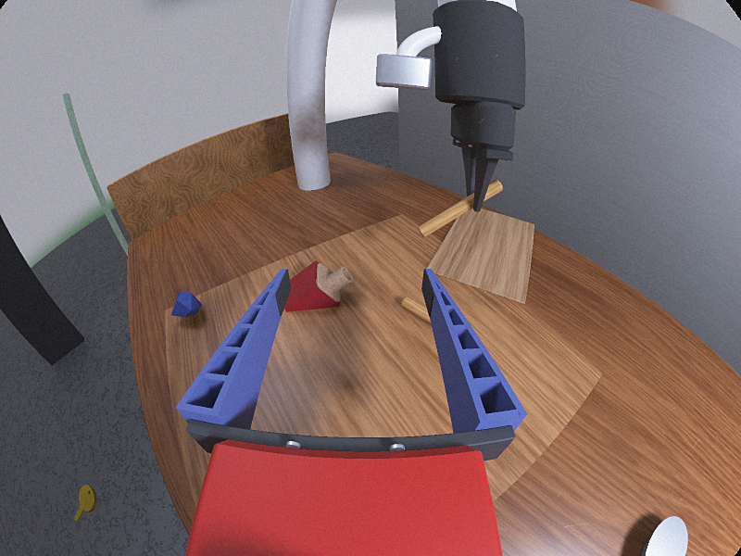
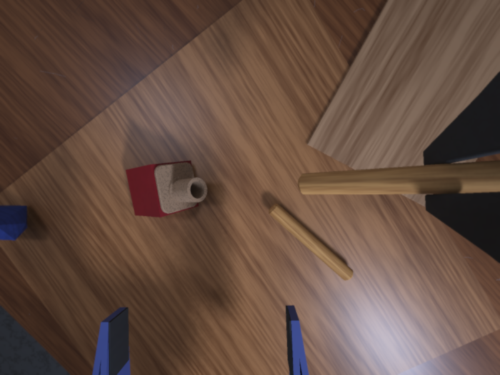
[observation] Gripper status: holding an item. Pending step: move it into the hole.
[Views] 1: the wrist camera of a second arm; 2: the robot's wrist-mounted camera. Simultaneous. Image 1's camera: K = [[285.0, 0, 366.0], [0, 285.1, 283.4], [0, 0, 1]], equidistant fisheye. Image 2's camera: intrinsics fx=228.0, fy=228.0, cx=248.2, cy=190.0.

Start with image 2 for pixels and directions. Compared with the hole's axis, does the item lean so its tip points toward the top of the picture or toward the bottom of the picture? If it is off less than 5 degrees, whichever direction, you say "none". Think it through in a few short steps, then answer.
Tip at (301, 184)
50 mm back along its center line: (426, 179)
If it were straight, that would be at (426, 176)
The difference has a component of 2.7 px toward the bottom of the picture
At about 2.73 px/mm, that's 2.7 / 2.73 = 1.0 mm
Its back end leans asin(1.0 / 50) = 1° that way, so its tip points toward the top of the picture
=> none
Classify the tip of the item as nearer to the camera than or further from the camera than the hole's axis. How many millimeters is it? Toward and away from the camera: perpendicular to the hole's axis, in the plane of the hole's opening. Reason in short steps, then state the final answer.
Image 2: tip at (301, 184), hole at (197, 189)
Image 1: tip at (420, 232), hole at (346, 274)
Let g be the gap along the axis, d the offset away from image 2's camera, and s the offset downward in image 2
s ≈ 0.2 mm
In image 2 it looks 51.3 mm out along the axis: 0.61 g + 0.79 d = 51.3
In image 1 it looks 72.4 mm out along the axis: 0.92 g + 0.18 d - 0.34 s = 72.4
Solving: g = 77.8 mm, d = 4.8 mm
=> Further, 4.8 mm
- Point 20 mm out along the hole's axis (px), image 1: (363, 263)
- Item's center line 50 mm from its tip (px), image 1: (469, 202)
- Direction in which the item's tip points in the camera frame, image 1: [-0.80, 0.48, 0.36]
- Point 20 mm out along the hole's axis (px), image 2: (216, 188)
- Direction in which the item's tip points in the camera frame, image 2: [-0.77, 0.01, 0.64]
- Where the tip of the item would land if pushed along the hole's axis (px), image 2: (203, 189)
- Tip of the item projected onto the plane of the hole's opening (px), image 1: (350, 277)
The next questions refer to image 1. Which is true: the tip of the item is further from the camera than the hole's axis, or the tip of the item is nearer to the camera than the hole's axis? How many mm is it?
Further, 2.2 mm
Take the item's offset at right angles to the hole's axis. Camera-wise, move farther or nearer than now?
Nearer
